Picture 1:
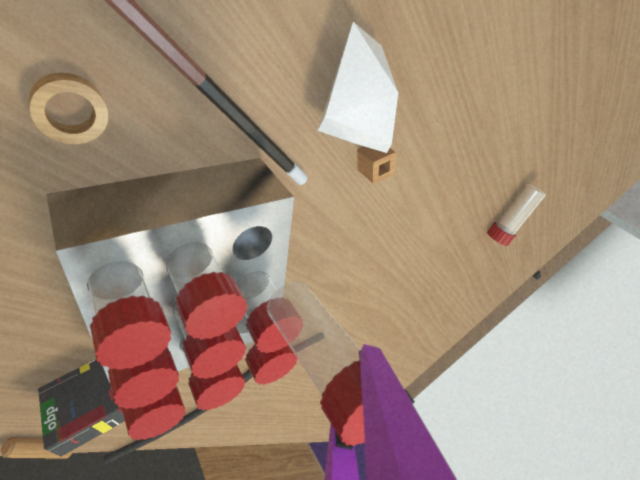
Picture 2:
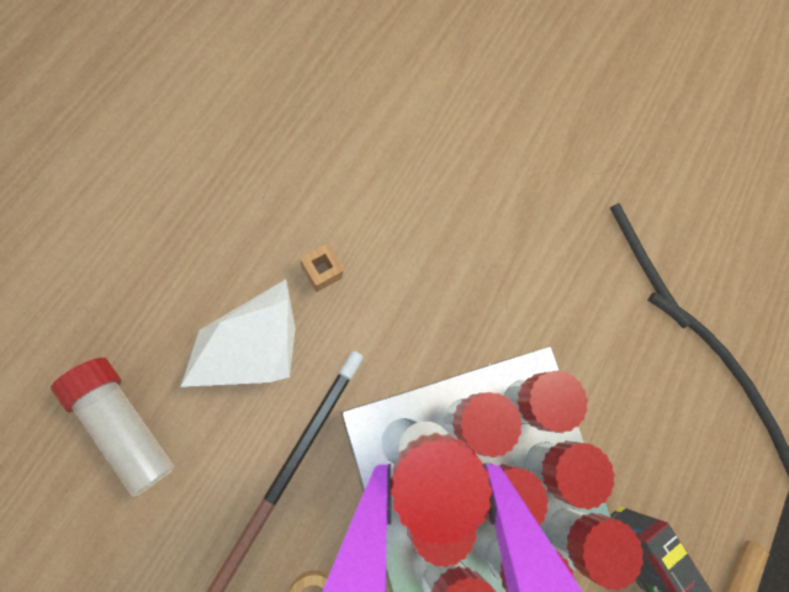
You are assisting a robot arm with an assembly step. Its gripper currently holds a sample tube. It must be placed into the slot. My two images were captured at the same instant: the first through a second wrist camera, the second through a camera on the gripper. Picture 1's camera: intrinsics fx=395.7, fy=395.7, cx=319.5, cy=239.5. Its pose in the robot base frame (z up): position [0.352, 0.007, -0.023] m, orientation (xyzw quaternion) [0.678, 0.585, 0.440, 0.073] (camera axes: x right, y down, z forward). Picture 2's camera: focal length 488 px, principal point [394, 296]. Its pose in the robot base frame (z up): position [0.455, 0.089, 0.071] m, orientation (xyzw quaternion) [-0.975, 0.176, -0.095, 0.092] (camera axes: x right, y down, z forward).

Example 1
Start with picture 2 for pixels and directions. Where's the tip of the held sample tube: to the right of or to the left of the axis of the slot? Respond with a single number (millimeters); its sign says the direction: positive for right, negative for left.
1.6
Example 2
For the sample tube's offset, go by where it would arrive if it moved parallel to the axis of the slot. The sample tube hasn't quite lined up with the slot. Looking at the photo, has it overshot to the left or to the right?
It has overshot to the right.
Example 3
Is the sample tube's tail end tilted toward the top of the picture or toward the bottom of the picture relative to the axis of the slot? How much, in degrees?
down, 5°
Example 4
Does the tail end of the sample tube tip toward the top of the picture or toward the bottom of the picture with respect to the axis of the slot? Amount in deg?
down, 5°
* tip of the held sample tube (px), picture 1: [288, 300]
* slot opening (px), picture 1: [252, 243]
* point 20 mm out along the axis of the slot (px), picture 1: [270, 270]
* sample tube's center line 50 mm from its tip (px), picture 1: [353, 387]
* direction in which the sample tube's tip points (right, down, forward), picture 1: [-0.50, -0.48, 0.72]
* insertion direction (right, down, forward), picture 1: [-0.51, -0.61, 0.60]
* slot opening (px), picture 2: [404, 442]
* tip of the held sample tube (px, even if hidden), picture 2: [425, 448]
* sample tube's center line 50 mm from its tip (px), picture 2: [437, 480]
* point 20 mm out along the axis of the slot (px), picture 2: [412, 445]
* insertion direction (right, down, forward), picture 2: [-0.15, 0.21, 0.96]
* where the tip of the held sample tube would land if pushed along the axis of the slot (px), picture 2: [407, 441]
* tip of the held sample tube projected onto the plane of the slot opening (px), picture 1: [252, 246]
